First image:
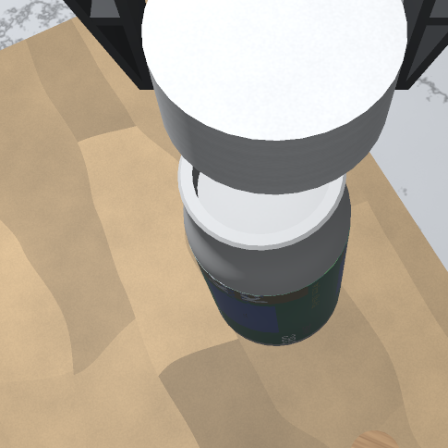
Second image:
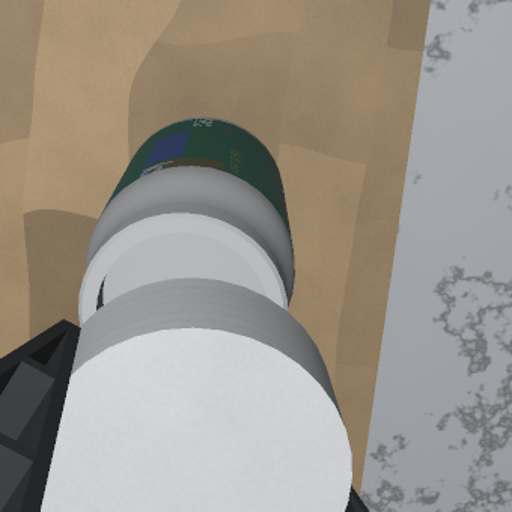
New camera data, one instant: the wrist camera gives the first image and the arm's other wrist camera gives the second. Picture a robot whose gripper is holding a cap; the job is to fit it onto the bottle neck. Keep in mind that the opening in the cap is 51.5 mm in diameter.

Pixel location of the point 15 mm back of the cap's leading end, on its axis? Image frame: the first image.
[274, 51]

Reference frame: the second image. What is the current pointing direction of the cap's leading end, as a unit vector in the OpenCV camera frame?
[0.00, -0.27, 0.96]

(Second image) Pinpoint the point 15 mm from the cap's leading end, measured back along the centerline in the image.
[191, 450]

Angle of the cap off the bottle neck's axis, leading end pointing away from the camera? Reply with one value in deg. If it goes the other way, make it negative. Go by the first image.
-1

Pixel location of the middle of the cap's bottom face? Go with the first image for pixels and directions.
[273, 92]

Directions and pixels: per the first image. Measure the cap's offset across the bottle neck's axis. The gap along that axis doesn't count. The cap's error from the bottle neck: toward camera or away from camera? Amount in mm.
Toward camera, 0.7 mm.

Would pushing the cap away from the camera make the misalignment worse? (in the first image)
No

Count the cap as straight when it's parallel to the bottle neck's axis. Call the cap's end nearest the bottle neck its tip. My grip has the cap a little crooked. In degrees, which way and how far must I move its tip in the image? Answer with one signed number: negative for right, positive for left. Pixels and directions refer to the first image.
-3°

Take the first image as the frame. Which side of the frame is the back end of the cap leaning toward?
Right

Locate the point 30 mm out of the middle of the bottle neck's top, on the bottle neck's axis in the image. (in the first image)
[254, 114]

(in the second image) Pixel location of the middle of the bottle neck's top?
[182, 315]

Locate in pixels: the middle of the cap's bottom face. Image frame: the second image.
[191, 408]

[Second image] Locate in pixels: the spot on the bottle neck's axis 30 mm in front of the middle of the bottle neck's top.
[172, 371]

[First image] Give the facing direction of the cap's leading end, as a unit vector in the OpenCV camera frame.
[0.00, 0.35, 0.94]

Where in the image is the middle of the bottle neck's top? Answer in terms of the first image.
[261, 169]

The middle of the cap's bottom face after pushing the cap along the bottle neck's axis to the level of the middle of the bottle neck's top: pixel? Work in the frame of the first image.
[279, 169]

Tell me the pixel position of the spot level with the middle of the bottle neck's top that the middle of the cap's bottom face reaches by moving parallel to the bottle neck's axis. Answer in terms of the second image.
[201, 327]
